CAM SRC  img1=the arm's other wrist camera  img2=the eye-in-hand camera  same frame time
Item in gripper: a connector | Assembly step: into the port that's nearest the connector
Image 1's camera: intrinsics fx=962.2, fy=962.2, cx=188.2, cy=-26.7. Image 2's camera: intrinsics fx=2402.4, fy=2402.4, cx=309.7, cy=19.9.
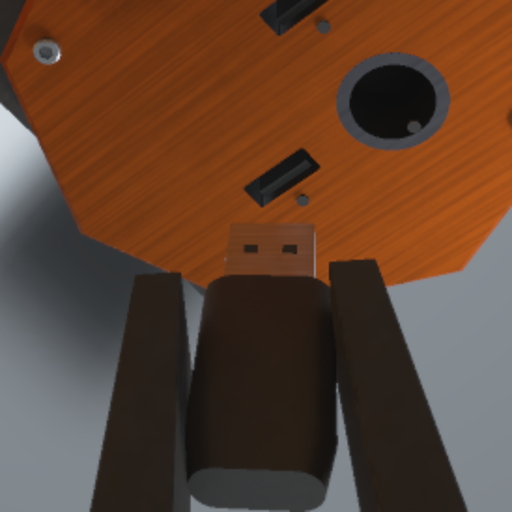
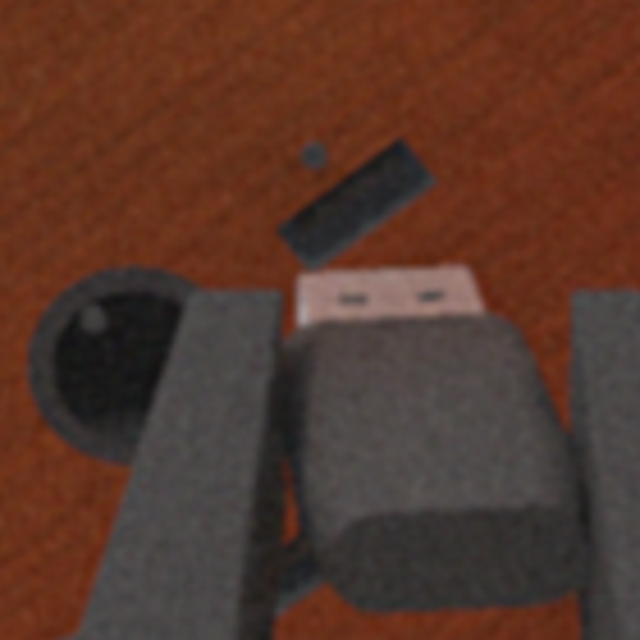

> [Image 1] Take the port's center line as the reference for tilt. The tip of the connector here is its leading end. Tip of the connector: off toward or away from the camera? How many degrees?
Toward, 2°
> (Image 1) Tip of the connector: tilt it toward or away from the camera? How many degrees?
Away, 2°
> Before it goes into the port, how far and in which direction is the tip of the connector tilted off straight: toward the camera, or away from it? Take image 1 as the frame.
2° toward the camera
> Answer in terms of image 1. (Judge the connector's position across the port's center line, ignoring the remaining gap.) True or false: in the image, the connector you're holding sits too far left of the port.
True
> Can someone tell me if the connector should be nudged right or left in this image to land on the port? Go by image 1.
It should be nudged right.
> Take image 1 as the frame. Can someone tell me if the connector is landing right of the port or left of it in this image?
It's landing left of it.
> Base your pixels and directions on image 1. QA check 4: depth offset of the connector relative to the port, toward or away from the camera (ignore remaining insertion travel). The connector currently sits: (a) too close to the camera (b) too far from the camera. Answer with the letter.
a
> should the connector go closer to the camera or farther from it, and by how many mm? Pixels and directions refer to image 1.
farther from the camera, 1.3 mm
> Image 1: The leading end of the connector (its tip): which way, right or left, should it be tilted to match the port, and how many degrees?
Left, 2°
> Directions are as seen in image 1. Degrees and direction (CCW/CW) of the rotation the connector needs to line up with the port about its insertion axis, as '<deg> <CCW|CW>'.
37 CCW
